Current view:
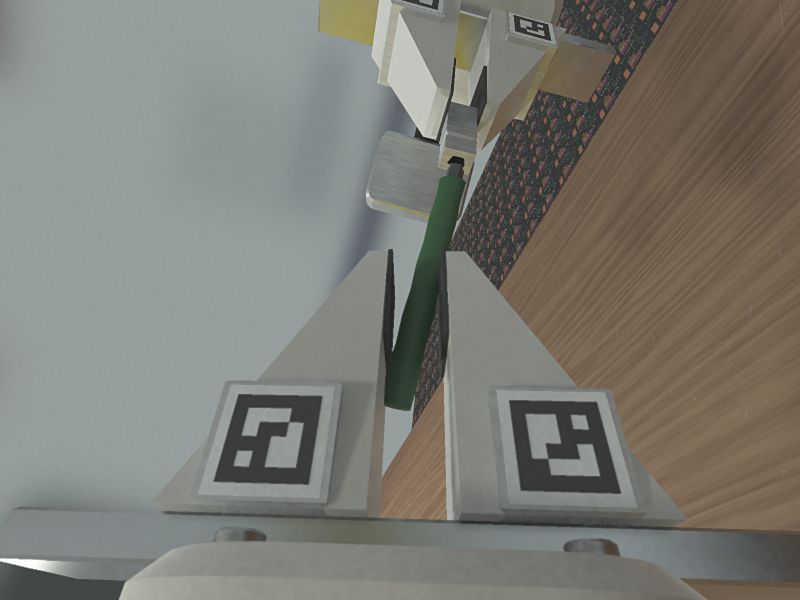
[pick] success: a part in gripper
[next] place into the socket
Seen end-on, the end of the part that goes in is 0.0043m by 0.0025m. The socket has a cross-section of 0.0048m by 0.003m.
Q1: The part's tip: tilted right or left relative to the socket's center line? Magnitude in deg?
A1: right, 8°

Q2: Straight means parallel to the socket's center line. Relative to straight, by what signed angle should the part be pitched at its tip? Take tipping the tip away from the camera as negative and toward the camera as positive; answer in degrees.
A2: -8°

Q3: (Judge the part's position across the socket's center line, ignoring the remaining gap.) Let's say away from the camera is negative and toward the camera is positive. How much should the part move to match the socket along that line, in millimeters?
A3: -5 mm

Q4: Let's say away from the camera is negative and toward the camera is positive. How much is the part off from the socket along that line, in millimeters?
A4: +5 mm

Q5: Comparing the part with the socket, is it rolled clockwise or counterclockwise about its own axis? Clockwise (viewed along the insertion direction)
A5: counterclockwise

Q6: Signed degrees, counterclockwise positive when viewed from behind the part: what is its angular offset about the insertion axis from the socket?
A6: +13

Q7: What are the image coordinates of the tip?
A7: x=456, y=167

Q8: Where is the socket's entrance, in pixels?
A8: x=456, y=161

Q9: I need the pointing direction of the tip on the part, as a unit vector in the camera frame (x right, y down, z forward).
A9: [0.24, -0.86, 0.45]

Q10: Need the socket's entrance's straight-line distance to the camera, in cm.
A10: 12.5 cm

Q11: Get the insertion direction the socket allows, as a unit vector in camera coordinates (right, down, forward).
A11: [0.11, -0.80, 0.59]

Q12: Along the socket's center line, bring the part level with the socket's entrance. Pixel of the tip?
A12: x=457, y=145

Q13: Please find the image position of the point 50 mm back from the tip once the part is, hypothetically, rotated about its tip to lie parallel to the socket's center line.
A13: x=445, y=339
